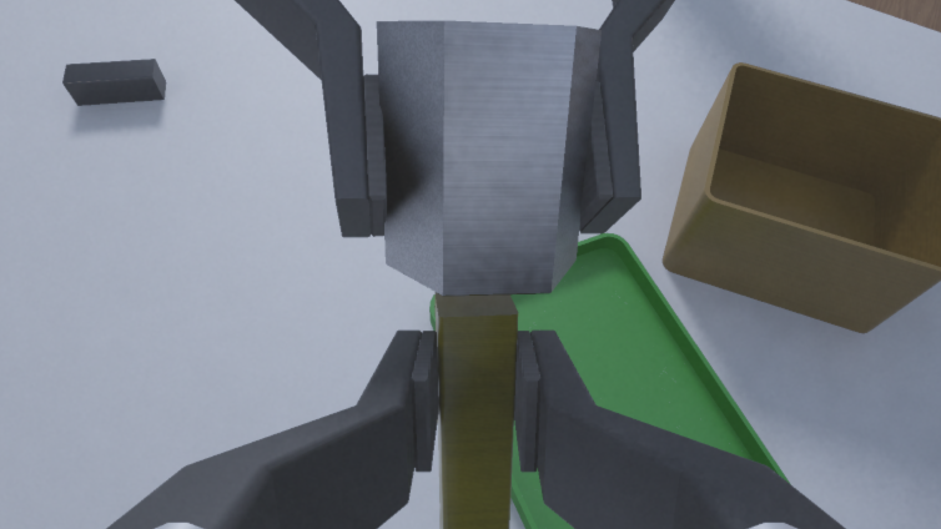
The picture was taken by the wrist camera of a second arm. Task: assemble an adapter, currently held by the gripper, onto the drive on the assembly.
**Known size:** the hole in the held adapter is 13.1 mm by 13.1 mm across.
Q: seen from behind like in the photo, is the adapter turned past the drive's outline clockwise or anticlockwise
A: anticlockwise

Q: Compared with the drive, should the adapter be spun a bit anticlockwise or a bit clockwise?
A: clockwise

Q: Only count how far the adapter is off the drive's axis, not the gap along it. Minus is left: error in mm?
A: 1 mm

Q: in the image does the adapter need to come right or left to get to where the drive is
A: left

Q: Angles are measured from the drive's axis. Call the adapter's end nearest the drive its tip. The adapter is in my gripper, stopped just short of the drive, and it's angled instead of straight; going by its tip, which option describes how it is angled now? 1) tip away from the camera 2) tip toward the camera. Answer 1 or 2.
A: 1

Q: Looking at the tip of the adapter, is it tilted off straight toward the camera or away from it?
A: Away

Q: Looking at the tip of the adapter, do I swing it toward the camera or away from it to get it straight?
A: Toward
